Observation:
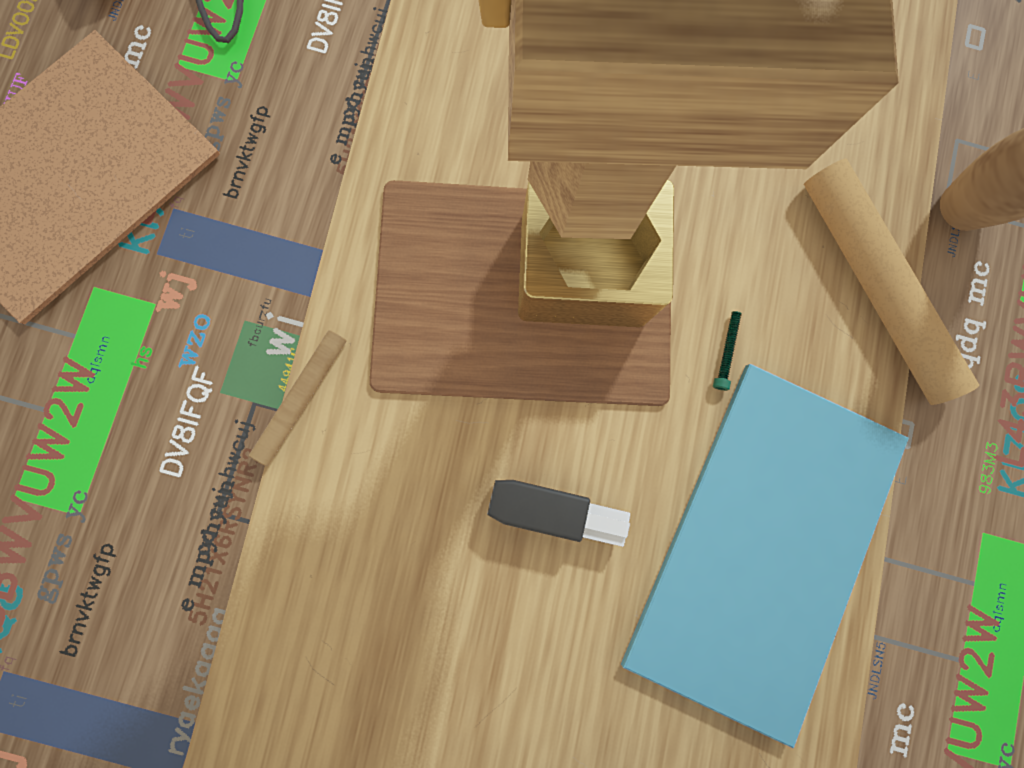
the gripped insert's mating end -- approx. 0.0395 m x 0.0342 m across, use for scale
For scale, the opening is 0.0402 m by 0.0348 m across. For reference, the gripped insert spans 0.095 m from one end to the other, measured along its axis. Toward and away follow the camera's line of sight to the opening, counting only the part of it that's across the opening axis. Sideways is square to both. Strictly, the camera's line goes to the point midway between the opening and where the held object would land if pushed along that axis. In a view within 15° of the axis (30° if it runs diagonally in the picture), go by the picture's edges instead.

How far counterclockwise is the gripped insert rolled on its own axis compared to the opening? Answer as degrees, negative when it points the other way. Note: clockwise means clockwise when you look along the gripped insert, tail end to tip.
2

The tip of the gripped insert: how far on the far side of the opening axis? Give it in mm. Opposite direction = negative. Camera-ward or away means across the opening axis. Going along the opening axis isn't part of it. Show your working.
Tip at [595, 181], opening at [600, 236]
Gap along the axis ≈ 24.2 mm
Pushed straight in, it lands at [582, 214]
Its miss has a component of 13.1 px away from the camera
Scale that way ≈ 2.92 px/mm
Offset = 13.1 / 2.92 = 4.5 mm
Final answer: 4.5

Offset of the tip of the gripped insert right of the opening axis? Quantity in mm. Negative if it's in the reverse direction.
-8.4

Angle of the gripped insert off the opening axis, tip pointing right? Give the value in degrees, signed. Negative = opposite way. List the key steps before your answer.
Tip at [595, 181]
50 mm back along its center line: [634, 79]
If it were straight, that would be at [636, 78]
The difference has a component of 1.2 px left
At about 4.67 px/mm, that's 1.2 / 4.67 = 0.3 mm
Its tail end leans asin(0.3 / 50) = 0° that way
Final answer: 0
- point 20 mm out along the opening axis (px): [613, 212]
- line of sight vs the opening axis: 23°
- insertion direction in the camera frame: [-0.05, 0.14, 0.99]
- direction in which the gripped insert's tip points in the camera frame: [-0.04, 0.13, 0.99]
